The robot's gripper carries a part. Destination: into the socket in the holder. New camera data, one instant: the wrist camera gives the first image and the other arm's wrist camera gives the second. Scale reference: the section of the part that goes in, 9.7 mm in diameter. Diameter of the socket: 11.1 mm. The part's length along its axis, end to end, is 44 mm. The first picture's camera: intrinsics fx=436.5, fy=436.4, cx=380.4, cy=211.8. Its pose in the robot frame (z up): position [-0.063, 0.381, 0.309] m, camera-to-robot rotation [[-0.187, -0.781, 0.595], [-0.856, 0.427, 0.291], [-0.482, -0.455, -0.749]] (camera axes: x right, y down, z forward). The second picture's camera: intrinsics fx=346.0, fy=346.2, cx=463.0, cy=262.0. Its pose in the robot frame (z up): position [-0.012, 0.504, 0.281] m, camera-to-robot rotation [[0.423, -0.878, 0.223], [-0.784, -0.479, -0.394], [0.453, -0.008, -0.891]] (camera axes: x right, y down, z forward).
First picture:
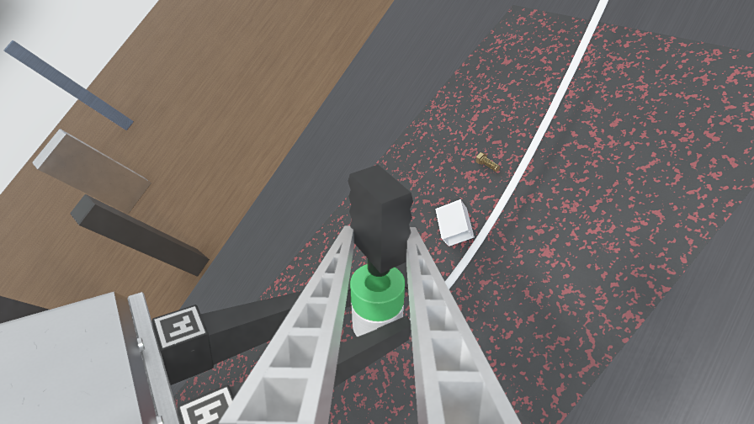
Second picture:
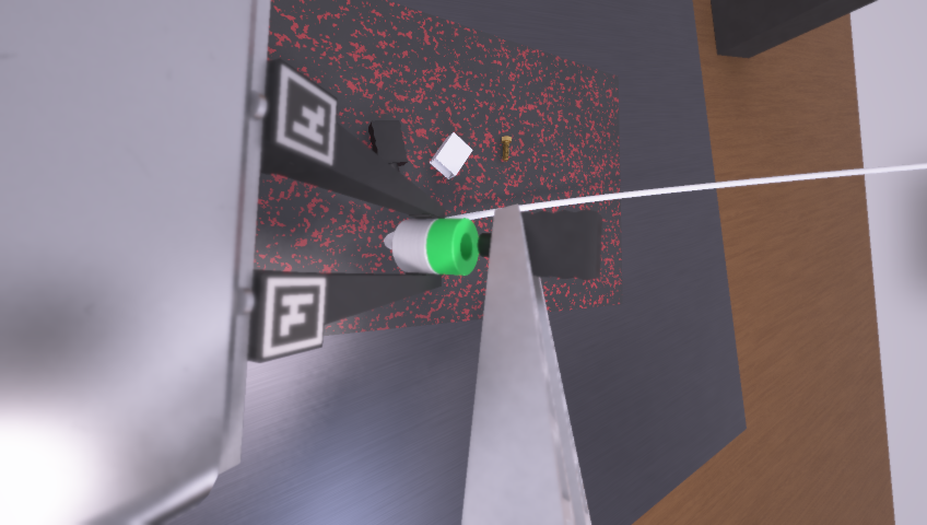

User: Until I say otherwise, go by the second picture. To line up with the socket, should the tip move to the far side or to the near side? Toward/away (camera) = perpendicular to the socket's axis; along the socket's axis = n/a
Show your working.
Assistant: The second picture: tip at (482, 244), socket at (467, 246)
The first picture: tip at (378, 268), socket at (377, 281)
Let g be the gap along the axis, d the offset away from the second picture's camera, and s the offset downward in the second picture
s ≈ -0.9 mm
In the second picture it looks 6.1 mm out along the axis: 0.89 g + 0.46 d = 6.1
In the first picture it looks 0.4 mm across the axis (right is positive): 0.79 d + 0.61 s = 0.4
Solving: g = 6.2 mm, d = 1.2 mm
Answer: Near side
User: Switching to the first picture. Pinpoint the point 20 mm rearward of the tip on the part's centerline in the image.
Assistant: (379, 233)
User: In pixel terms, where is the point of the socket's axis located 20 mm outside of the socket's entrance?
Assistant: (378, 247)
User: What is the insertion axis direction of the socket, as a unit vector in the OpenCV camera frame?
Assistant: [-0.01, 0.78, 0.62]
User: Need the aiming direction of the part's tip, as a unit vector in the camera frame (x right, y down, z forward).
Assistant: [-0.01, 0.78, 0.62]
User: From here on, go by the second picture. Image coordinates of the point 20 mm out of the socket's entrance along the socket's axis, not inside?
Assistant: (513, 247)
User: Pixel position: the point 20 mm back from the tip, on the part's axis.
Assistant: (530, 245)
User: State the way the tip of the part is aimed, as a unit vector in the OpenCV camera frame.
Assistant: [-0.88, -0.03, 0.47]
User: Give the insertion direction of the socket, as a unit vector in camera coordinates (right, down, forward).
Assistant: [-0.88, -0.03, 0.47]
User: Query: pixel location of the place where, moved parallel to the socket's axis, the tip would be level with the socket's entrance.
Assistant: (468, 244)
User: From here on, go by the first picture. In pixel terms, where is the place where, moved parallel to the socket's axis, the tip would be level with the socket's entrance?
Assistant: (378, 279)
